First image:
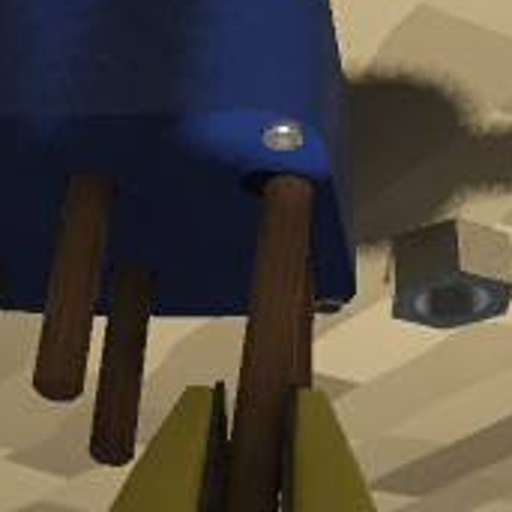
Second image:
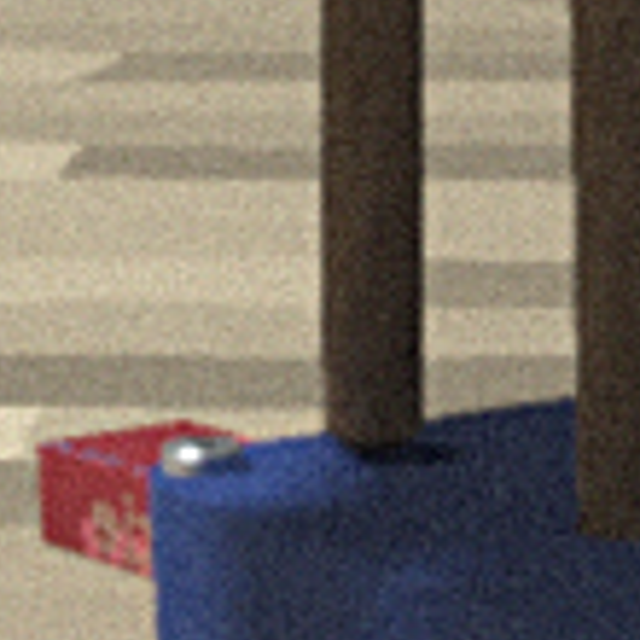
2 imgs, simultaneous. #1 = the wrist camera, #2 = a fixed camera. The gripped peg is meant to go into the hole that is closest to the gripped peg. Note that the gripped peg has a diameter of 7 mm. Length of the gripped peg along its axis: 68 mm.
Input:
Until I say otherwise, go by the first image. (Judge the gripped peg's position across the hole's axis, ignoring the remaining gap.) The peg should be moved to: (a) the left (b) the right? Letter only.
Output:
a

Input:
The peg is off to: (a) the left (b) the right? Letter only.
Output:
b

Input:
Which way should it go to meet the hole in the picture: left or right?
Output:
Left

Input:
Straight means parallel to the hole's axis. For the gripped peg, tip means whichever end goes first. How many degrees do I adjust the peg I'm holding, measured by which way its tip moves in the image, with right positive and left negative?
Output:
-4°

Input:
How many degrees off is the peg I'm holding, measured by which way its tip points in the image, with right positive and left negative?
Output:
4°

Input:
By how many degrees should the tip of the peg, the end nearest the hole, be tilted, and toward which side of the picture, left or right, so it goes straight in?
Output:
4° to the left

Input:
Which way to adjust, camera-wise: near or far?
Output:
Far.
